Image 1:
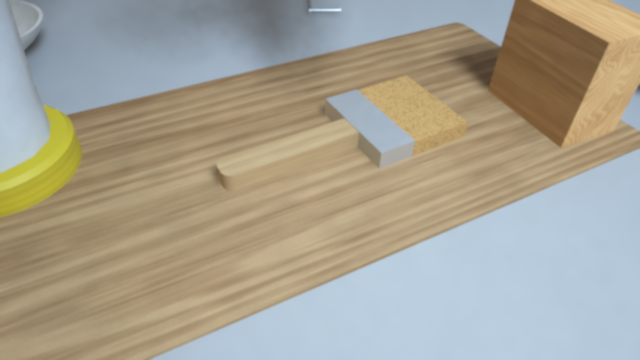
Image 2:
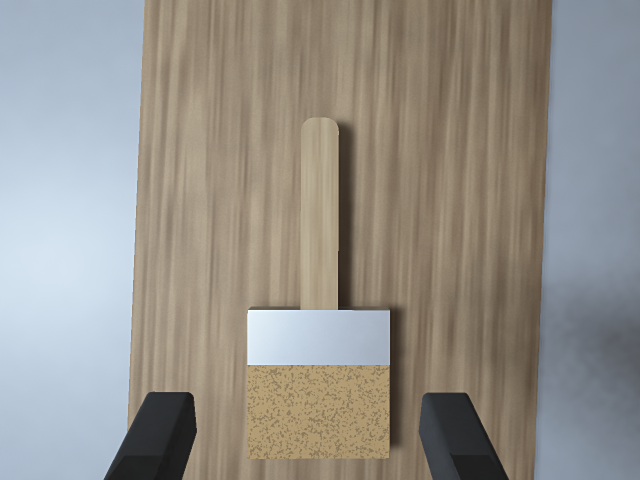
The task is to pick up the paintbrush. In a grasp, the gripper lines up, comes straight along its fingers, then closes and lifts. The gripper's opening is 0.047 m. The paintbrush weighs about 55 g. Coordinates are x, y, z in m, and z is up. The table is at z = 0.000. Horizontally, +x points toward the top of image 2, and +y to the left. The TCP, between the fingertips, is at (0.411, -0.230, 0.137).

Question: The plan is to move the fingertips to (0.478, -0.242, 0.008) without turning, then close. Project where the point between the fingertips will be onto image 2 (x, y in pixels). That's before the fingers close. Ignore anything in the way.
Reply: (333, 177)

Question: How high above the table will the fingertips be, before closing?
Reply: 0.008 m

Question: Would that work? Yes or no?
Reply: Yes
